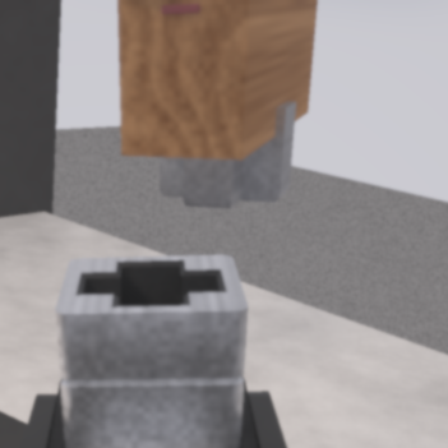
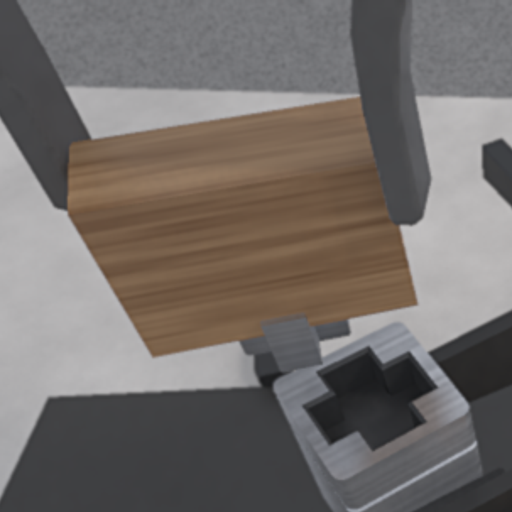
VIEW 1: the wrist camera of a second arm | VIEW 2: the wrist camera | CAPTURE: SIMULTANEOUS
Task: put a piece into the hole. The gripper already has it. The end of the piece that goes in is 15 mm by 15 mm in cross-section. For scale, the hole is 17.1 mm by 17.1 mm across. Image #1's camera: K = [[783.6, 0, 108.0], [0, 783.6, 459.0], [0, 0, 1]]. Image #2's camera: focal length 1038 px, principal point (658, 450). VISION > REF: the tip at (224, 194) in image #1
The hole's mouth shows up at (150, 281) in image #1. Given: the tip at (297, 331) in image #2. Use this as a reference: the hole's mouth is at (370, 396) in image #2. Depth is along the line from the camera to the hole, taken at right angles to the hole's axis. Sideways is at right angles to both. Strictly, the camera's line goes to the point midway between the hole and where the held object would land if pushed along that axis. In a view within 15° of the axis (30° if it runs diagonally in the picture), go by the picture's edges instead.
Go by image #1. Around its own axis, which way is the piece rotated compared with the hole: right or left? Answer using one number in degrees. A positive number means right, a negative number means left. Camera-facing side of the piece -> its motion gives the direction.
-20

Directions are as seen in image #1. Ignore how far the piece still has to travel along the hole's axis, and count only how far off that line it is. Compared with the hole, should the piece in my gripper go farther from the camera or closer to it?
It should go closer to the camera.

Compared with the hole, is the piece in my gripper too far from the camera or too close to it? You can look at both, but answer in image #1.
It's too far from the camera.

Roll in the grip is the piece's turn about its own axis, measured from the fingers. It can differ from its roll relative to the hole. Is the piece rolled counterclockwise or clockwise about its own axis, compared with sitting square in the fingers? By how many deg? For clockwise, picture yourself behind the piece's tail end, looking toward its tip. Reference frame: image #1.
Counterclockwise, 18°
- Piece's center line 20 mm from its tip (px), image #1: (231, 9)
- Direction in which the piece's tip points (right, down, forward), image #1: [0.04, 0.86, 0.51]
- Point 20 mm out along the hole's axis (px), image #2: (340, 307)
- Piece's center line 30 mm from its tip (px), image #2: (233, 170)
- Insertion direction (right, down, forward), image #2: [-0.02, 0.56, 0.83]
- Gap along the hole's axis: 9.4 mm
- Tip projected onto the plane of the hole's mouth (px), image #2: (314, 372)
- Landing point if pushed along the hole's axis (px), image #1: (221, 268)

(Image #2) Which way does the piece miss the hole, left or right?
left

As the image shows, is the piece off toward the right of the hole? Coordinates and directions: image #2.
No
